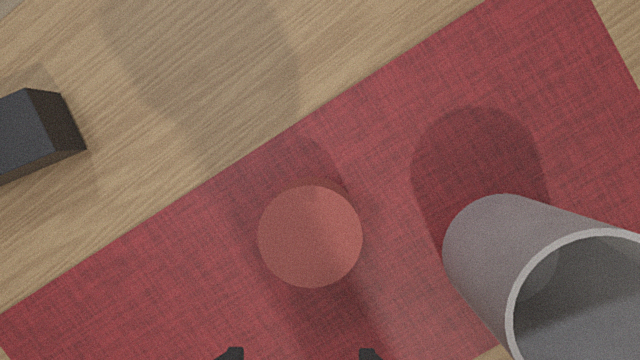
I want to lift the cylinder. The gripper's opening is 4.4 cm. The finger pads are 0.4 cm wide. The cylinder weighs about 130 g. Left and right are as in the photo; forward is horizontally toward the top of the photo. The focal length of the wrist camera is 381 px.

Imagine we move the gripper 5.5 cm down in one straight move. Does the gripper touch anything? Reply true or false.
false

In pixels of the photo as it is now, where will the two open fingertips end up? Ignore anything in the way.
(266, 294) and (350, 295)

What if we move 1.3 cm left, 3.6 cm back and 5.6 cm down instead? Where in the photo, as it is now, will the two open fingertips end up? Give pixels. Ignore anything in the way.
(244, 357) and (325, 358)
